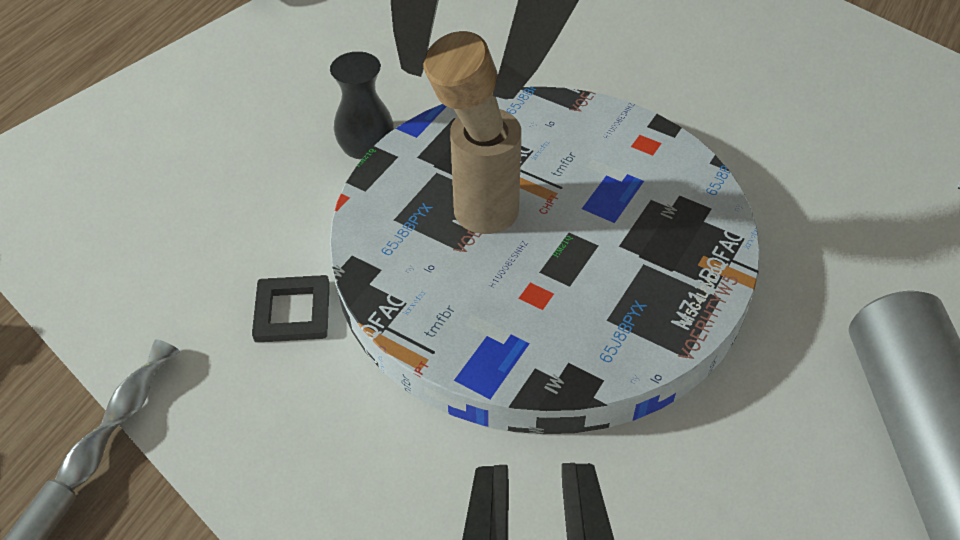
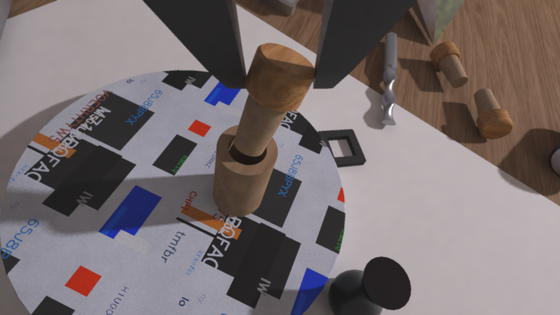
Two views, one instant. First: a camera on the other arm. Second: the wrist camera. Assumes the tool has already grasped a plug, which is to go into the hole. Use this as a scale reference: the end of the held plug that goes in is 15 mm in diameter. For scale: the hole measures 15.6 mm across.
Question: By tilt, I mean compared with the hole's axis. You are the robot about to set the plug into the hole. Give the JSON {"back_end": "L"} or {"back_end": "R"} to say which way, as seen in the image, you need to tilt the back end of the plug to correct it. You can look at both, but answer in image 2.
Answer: {"back_end": "L"}

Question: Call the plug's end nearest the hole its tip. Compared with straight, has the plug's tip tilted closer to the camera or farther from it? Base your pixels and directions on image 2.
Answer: Closer to the camera.

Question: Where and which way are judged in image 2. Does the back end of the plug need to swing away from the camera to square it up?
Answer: No

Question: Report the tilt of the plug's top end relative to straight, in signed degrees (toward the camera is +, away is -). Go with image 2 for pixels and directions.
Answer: -16°
